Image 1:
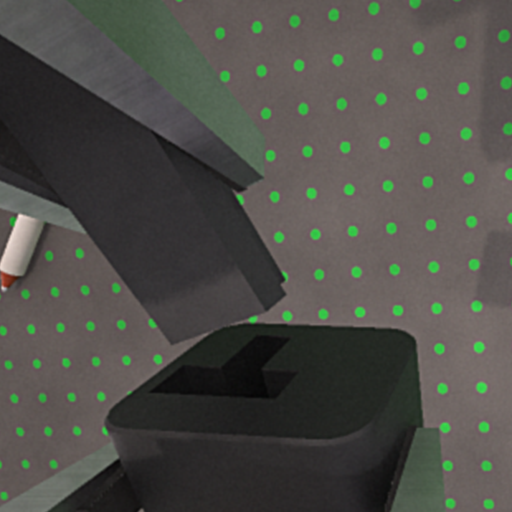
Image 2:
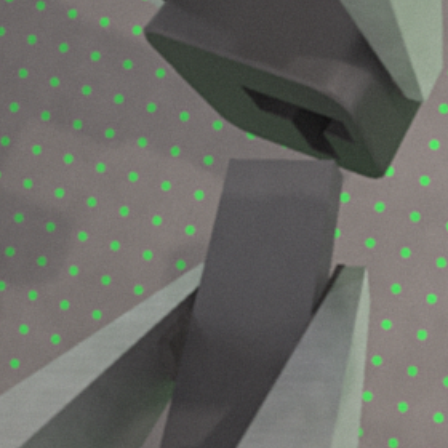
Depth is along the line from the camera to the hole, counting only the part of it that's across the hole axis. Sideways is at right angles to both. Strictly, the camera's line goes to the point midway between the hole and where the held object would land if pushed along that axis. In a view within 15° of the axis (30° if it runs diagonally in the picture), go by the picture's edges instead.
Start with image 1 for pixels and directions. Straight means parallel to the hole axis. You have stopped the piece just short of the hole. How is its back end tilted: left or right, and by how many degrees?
Left, 17°

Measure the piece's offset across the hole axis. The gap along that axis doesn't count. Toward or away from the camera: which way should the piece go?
Toward the camera

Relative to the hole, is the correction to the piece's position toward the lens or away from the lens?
Toward the lens

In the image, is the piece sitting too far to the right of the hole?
Yes

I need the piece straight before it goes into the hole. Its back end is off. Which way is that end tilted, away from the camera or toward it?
Away from the camera.

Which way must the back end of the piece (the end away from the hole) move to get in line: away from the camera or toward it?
Toward it

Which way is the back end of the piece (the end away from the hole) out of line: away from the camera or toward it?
Away from the camera
